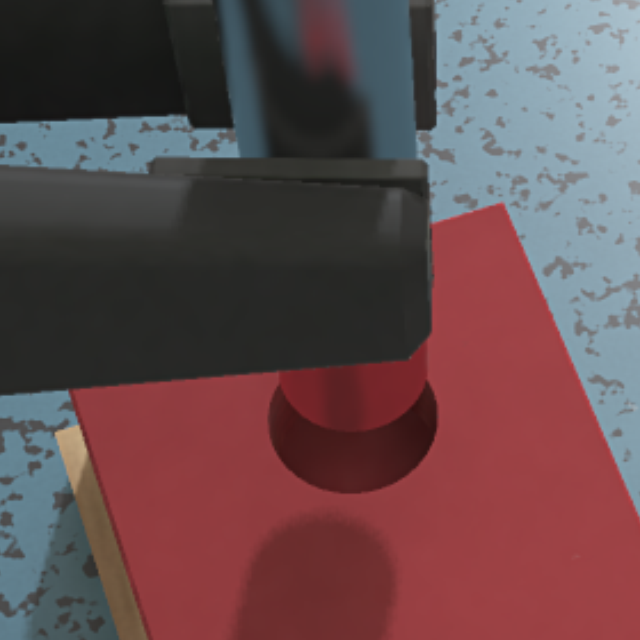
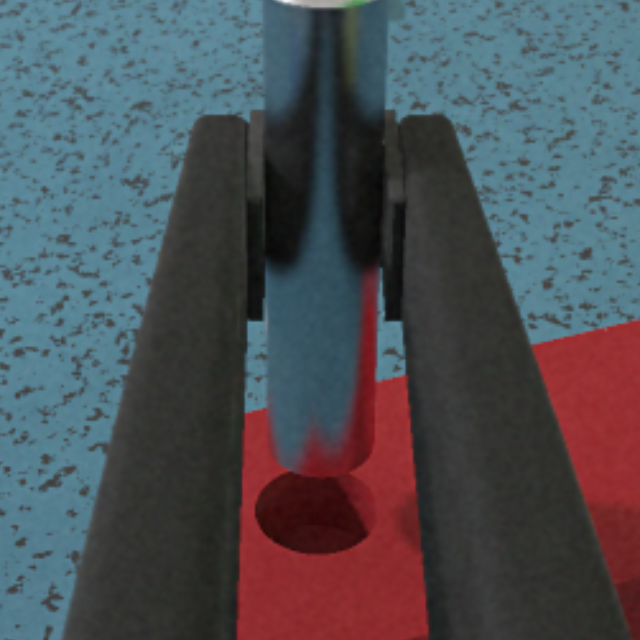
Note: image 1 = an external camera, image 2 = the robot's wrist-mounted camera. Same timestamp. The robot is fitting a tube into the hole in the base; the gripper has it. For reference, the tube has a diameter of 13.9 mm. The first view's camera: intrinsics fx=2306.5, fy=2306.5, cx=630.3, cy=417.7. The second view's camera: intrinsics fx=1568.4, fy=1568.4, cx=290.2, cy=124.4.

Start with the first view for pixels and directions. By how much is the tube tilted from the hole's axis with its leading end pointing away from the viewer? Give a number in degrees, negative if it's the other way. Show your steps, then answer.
If it were straight, the tube would be seen about 29° from end-on
It's seen about 29° from end-on
Its back end leans 29 - 29 = 0°
So: 0
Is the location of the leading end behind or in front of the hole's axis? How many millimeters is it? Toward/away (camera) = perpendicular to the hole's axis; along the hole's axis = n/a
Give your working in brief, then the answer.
The first view: leading end at (353, 364), hole at (353, 417)
The second view: leading end at (320, 440), hole at (316, 509)
Let g be the gap along the axis, d the offset away from the first view's camera, and s the offset to the right in the first view
s ≈ 0.6 mm
In the first view it looks 4.8 mm out along the axis: 0.46 g + 0.89 d = 4.8
In the second view it looks 8.6 mm out along the axis: 0.73 g - 0.11 d + 0.68 s = 8.6
Solving: g = 11.2 mm, d = -0.4 mm
So: in front, 0.4 mm
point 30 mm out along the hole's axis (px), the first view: (333, 254)
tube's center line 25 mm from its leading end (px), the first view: (336, 219)
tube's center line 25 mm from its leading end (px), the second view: (322, 281)
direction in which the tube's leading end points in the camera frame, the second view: [0.00, 0.87, 0.49]
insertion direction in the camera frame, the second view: [0.00, 0.87, 0.49]
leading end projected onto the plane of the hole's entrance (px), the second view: (319, 505)
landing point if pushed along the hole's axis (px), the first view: (359, 420)
